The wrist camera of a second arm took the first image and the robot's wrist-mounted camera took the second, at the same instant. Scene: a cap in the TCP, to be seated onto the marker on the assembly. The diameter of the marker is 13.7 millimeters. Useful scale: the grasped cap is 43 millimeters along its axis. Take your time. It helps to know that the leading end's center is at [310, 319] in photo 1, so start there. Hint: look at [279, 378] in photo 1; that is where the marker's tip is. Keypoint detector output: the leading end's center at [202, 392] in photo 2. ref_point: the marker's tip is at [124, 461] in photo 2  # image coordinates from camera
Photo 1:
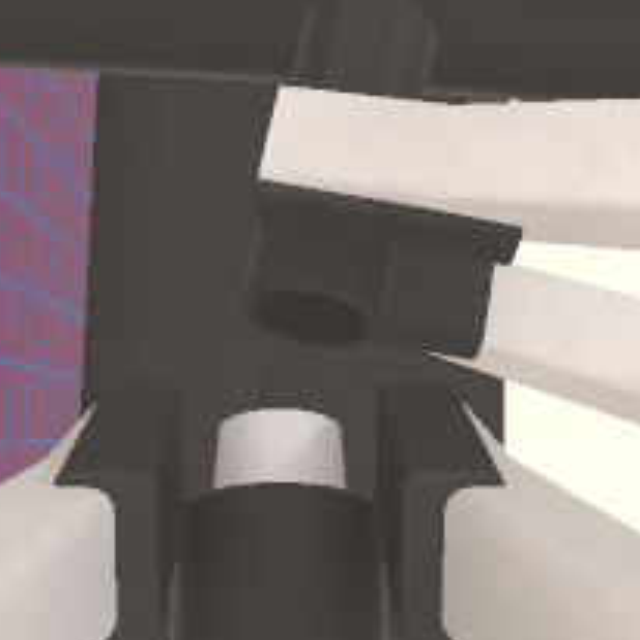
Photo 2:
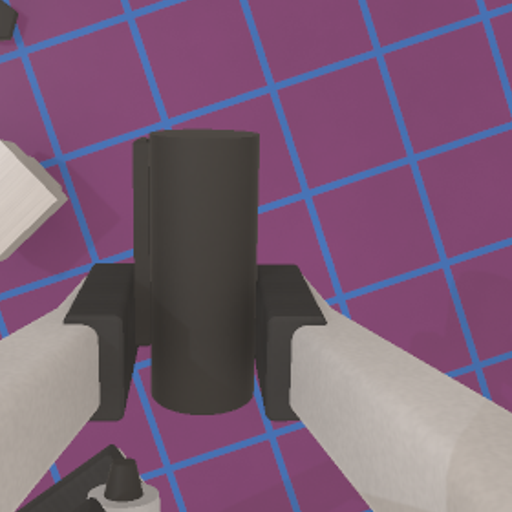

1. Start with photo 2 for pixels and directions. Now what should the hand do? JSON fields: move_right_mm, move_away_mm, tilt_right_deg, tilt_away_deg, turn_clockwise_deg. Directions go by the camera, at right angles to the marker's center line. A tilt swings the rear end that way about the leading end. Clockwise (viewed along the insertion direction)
{"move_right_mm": -13.2, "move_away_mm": 4.2, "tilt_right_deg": 1, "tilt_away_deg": 11, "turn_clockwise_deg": 0}
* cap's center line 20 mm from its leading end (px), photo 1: [340, 176]
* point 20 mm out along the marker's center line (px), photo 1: [280, 212]
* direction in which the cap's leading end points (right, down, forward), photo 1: [-0.19, 0.89, -0.42]
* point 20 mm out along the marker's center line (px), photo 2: [125, 346]
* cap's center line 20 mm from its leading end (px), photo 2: [203, 278]
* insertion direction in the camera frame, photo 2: [-0.02, 1.00, 0.03]
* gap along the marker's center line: 13 mm
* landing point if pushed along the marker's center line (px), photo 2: [201, 469]
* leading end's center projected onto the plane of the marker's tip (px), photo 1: [312, 422]
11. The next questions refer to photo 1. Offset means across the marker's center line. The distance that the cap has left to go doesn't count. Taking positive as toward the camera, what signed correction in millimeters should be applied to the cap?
+13 mm
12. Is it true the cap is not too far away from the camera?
No
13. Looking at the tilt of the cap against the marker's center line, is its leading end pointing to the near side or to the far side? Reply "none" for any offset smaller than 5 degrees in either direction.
none
